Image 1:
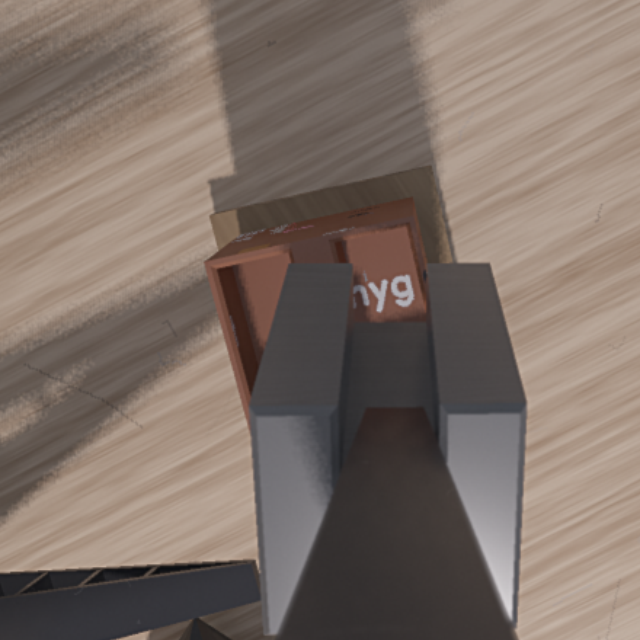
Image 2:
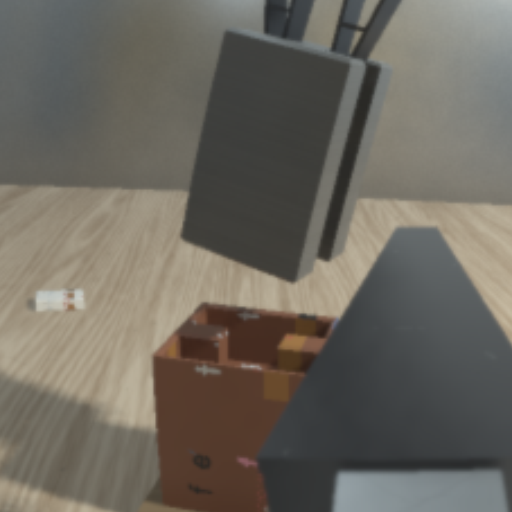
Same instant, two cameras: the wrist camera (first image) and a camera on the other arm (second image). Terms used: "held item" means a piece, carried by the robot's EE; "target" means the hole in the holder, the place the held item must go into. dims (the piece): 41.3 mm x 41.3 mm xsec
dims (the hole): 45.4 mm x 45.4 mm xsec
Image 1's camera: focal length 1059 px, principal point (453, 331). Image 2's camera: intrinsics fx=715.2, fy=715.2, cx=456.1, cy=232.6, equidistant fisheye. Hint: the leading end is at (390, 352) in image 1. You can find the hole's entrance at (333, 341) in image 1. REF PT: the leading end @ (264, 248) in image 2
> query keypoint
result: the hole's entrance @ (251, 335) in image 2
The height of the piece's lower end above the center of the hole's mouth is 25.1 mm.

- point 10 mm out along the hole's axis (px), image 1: (330, 350)
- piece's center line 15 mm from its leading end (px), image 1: (390, 382)
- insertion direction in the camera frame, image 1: [-0.04, -0.21, 0.98]
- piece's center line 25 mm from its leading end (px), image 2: (281, 176)
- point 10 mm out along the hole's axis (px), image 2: (252, 306)
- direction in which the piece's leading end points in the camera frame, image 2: [-0.28, 0.93, 0.24]
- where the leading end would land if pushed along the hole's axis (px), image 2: (262, 320)
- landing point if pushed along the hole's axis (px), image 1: (392, 329)

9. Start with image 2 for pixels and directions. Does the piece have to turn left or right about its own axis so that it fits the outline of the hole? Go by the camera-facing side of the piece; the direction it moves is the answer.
right

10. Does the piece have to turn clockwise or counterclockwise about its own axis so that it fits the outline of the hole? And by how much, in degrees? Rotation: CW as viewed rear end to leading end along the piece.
13° counterclockwise

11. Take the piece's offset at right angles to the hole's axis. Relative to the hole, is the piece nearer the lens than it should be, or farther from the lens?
Farther

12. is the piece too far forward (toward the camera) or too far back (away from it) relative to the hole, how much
too far back, 13.7 mm

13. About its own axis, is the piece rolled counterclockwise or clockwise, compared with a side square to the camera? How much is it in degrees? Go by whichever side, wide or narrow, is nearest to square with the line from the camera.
23° clockwise

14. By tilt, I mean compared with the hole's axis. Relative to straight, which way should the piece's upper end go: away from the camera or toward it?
Its upper end should go away from the camera.

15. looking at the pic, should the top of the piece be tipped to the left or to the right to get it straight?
left

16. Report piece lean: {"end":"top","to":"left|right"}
{"end":"top","to":"right"}

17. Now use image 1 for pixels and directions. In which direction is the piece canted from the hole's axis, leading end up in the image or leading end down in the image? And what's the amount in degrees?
10° up

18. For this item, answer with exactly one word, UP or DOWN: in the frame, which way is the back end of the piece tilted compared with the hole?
DOWN

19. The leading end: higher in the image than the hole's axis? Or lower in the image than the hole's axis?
higher
